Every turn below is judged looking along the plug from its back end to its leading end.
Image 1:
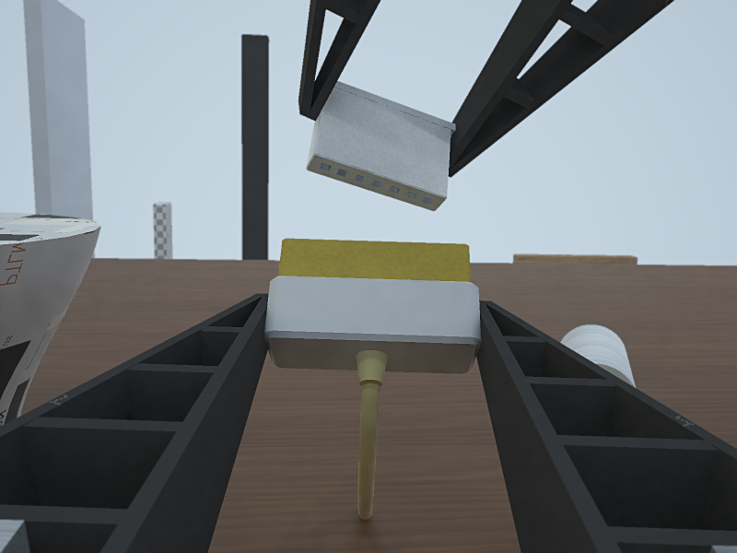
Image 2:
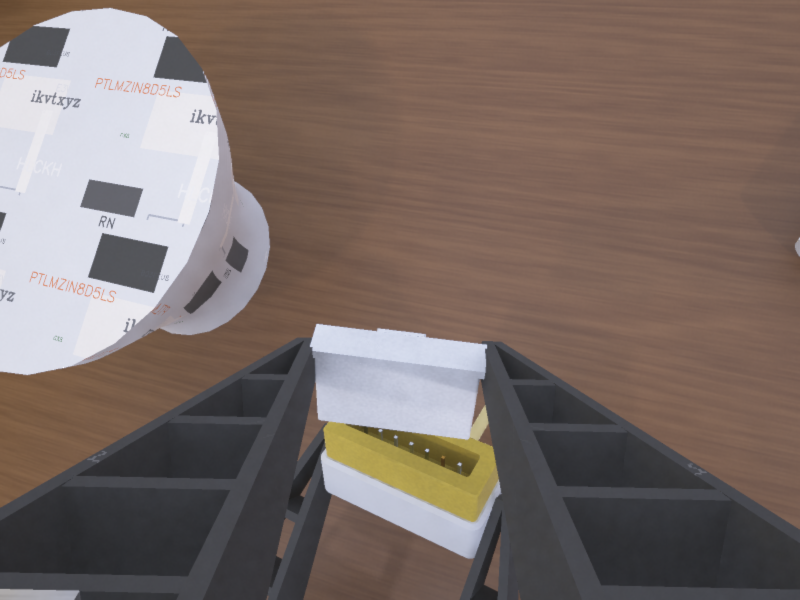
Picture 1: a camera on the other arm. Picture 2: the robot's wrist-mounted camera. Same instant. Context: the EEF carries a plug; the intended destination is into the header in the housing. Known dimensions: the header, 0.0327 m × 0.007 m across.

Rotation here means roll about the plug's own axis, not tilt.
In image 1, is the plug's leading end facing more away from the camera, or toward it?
toward
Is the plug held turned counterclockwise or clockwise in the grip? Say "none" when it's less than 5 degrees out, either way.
clockwise
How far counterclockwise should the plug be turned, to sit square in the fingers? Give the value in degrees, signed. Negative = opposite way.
6.8
